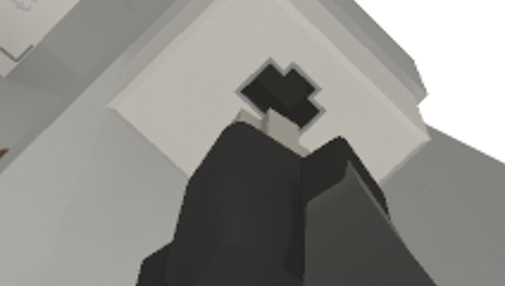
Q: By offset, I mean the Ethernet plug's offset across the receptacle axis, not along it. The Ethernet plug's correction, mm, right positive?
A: 2.6 mm
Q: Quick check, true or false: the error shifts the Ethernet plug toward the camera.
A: True
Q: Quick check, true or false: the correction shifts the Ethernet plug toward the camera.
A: False
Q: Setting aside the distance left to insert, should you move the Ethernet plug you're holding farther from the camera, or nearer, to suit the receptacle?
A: Farther
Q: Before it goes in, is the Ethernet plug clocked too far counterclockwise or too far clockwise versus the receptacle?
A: counterclockwise
